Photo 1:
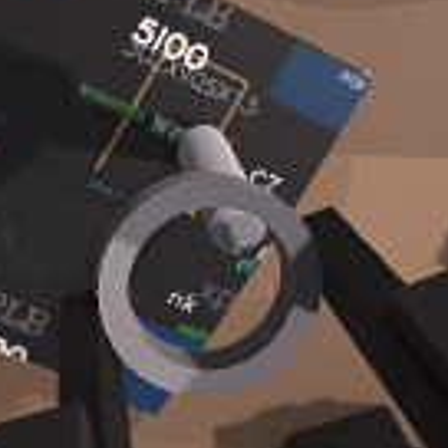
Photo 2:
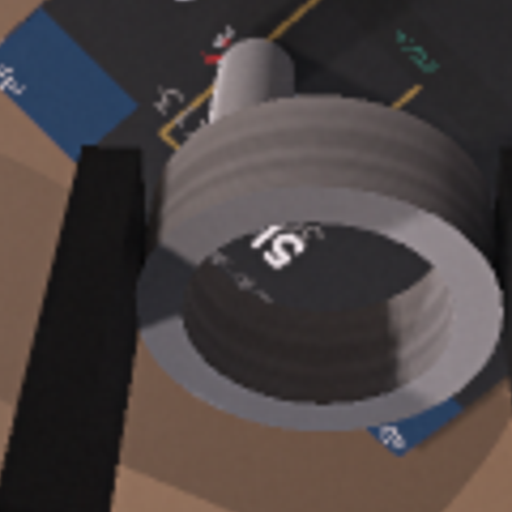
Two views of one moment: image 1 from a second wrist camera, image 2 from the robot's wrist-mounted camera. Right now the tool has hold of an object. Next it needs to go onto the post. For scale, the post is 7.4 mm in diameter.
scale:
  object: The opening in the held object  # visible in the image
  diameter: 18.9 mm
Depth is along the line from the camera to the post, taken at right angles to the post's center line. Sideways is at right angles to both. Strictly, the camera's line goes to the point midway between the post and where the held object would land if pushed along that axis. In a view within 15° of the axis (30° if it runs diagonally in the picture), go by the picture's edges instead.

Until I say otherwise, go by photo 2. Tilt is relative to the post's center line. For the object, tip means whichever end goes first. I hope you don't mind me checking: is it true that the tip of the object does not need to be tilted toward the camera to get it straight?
Yes

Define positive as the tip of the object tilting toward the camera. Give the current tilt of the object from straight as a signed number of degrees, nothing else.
18

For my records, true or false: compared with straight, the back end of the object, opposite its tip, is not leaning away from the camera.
False

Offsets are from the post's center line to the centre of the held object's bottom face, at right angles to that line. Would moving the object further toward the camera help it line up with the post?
No

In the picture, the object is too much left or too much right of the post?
Too much right

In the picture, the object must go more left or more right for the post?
More left

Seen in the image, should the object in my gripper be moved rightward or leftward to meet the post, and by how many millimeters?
Leftward, 6 mm
